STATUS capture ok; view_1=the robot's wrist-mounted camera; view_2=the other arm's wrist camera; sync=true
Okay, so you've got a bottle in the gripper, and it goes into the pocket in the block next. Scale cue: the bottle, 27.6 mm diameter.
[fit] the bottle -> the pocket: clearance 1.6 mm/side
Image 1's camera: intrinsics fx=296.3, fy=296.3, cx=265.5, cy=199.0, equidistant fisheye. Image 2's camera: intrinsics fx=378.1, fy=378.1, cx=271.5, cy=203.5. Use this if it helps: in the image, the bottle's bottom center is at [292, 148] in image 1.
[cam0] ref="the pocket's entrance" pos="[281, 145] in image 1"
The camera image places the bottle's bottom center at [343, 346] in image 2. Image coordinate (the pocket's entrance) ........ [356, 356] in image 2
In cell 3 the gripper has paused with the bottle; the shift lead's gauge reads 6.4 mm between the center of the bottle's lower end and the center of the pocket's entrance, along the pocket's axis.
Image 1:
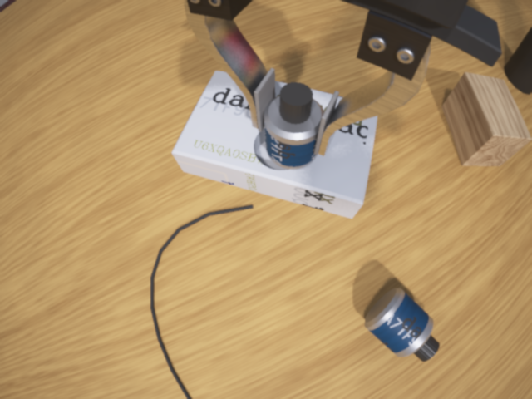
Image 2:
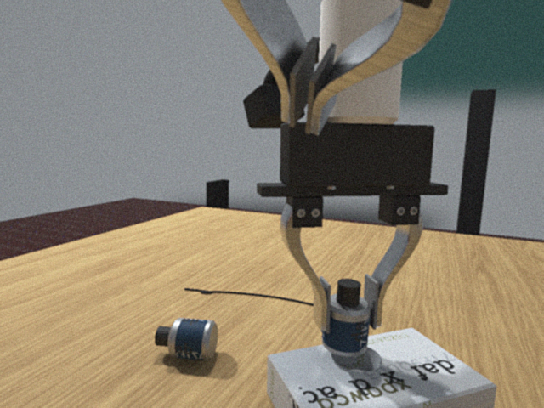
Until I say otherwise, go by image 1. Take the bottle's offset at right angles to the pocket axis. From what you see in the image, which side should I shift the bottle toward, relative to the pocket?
The left
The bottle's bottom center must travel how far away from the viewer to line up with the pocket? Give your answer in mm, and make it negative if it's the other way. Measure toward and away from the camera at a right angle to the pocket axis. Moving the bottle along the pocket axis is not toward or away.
+5.1
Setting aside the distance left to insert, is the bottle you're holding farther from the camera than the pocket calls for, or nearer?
Nearer
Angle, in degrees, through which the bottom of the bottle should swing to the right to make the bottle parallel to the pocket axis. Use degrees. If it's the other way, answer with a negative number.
0
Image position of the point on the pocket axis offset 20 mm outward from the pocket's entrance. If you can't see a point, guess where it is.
[281, 124]
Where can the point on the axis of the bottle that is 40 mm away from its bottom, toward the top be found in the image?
[296, 96]
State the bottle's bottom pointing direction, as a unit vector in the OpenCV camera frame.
[0.03, 0.39, 0.92]
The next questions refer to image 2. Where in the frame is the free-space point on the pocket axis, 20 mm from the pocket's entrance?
[358, 326]
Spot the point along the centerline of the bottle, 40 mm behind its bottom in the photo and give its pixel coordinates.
[349, 285]
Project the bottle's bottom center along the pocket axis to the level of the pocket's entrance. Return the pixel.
[343, 355]
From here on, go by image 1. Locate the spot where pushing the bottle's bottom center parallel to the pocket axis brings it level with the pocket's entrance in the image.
[291, 154]
